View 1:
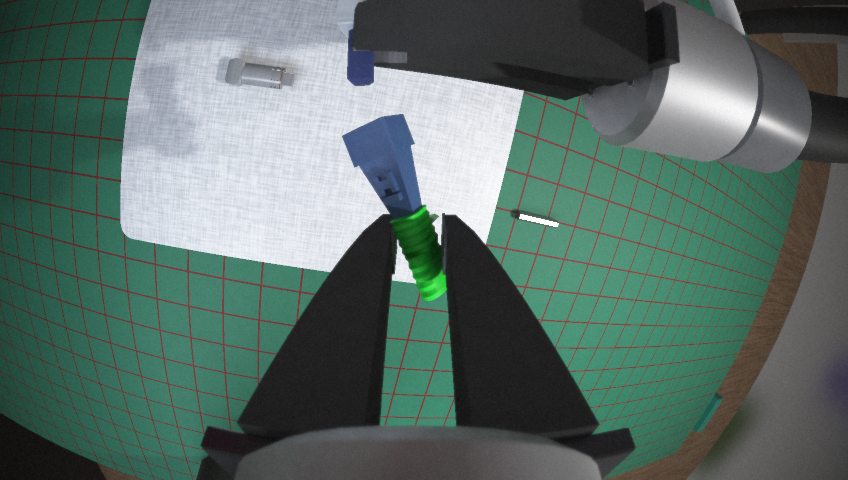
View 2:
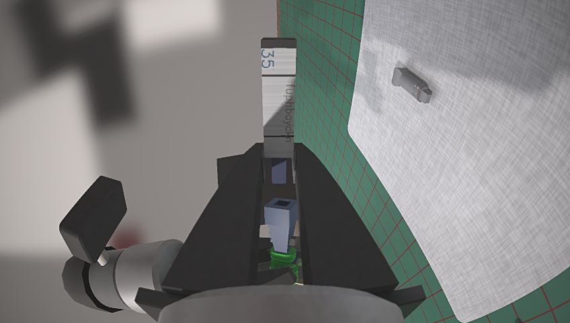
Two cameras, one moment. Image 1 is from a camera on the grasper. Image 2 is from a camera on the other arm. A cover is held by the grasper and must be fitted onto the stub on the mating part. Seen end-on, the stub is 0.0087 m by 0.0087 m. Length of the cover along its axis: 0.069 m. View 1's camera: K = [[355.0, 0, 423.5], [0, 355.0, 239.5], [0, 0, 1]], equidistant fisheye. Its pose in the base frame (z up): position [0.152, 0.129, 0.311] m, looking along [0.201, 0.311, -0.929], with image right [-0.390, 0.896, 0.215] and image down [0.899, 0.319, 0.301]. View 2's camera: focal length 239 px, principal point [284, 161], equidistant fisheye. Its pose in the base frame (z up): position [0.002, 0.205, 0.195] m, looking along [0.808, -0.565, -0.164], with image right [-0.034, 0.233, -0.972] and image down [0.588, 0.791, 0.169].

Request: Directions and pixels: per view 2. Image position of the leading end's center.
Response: [282, 203]
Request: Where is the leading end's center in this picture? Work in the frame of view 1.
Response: [373, 124]
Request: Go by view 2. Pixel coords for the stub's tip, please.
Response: [279, 181]
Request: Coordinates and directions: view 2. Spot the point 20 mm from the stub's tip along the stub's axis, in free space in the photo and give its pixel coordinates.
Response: [279, 204]
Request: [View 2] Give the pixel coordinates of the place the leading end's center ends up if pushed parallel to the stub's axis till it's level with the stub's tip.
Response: [282, 185]
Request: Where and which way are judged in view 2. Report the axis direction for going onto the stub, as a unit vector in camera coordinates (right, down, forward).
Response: [0.01, -0.85, -0.53]
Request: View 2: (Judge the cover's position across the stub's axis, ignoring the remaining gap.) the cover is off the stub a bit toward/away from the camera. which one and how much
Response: toward, 4.6 mm
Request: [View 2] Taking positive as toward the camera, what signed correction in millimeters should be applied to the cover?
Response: -4.6 mm
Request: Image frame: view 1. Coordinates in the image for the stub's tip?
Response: [360, 84]
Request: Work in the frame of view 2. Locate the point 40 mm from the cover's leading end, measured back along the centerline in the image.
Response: [283, 253]
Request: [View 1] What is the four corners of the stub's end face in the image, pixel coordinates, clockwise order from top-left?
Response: [352, 83], [366, 82], [368, 85], [354, 86]
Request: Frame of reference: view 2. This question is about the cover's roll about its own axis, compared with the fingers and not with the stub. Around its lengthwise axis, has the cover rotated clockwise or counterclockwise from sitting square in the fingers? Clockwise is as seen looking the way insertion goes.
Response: counterclockwise
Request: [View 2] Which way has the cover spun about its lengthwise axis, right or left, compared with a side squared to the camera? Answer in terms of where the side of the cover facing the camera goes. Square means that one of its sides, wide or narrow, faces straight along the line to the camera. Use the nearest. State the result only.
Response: left
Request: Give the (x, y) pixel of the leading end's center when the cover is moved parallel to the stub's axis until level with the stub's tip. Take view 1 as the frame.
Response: [373, 85]
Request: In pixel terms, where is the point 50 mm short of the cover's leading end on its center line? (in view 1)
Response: [420, 244]
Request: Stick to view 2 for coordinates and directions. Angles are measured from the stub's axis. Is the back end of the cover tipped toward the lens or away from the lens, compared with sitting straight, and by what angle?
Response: Toward the lens, 21°
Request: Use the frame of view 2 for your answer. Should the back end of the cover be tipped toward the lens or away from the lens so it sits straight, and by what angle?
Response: Away from the lens, 21°
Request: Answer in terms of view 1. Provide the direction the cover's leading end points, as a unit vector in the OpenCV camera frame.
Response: [-0.36, -0.90, -0.24]
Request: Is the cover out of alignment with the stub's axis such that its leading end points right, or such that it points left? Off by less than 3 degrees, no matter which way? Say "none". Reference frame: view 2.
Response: none
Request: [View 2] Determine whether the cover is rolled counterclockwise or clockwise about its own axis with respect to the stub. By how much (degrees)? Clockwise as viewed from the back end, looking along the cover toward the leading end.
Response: counterclockwise, 23 degrees
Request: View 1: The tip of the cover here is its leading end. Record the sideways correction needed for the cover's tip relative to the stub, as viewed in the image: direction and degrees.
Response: Right, 21°
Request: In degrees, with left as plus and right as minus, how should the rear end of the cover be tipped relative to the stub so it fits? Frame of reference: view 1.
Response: +21°
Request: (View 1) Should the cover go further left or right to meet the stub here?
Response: left
